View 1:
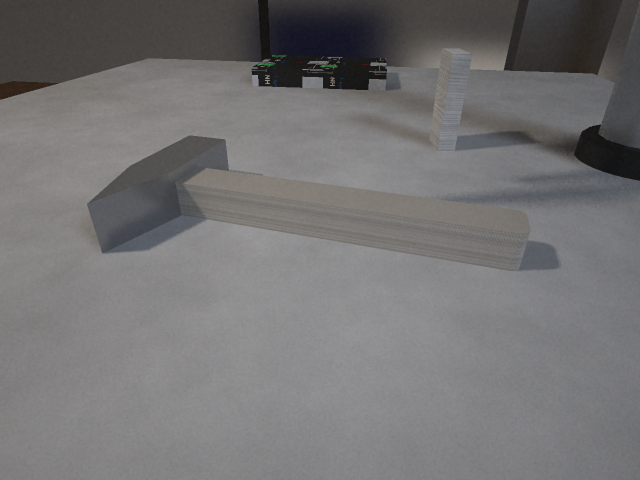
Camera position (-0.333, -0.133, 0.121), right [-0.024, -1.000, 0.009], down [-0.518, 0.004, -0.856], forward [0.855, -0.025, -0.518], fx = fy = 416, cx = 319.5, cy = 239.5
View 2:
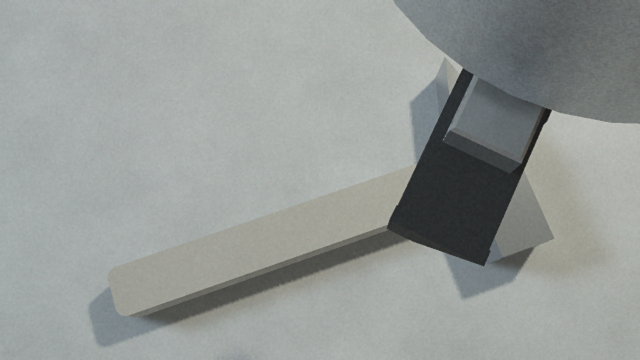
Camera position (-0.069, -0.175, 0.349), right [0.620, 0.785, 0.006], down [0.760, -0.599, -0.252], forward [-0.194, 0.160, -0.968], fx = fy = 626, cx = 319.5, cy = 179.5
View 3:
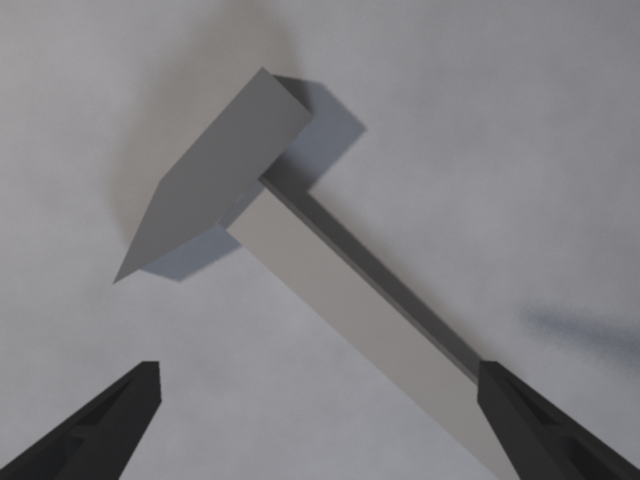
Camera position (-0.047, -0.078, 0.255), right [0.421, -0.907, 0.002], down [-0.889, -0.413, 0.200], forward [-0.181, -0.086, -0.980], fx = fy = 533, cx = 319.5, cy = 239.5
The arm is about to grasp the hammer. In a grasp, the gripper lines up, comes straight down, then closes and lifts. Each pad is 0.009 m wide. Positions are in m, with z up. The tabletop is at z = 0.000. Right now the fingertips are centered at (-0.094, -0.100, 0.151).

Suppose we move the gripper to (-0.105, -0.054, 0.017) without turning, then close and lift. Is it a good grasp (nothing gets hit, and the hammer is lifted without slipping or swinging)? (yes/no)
no
